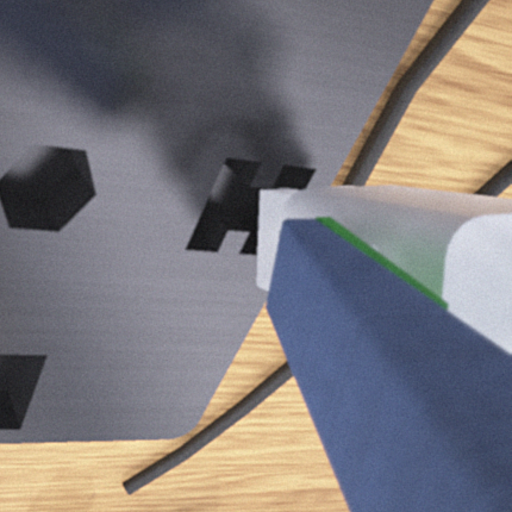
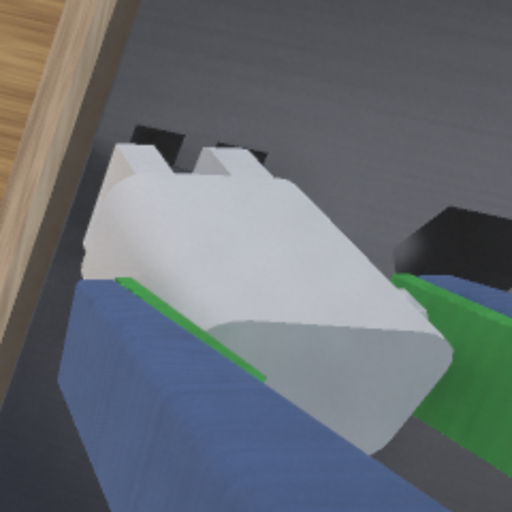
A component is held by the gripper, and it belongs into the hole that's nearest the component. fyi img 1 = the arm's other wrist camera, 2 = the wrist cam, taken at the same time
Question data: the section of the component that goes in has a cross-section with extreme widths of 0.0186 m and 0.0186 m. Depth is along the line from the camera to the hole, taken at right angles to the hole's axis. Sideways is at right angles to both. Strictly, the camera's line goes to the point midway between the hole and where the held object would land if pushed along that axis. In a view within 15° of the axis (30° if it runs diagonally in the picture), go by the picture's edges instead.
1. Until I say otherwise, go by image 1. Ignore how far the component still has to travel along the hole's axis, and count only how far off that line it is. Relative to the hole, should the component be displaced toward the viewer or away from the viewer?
Toward the viewer
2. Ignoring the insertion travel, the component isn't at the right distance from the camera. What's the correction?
Bring it closer to the camera.
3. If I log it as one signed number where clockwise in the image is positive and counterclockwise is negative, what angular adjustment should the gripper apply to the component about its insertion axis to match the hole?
10°
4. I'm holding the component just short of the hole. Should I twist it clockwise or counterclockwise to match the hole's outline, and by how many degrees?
Clockwise, 10 degrees.
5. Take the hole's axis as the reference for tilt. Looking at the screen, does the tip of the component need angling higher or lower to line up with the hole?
Higher
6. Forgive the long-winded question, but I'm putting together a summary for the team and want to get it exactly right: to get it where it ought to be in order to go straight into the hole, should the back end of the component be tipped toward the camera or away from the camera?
Away
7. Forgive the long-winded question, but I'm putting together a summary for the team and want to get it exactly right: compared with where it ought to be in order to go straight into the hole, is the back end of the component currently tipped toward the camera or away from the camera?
Toward
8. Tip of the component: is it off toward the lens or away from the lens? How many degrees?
Away from the lens, 17°
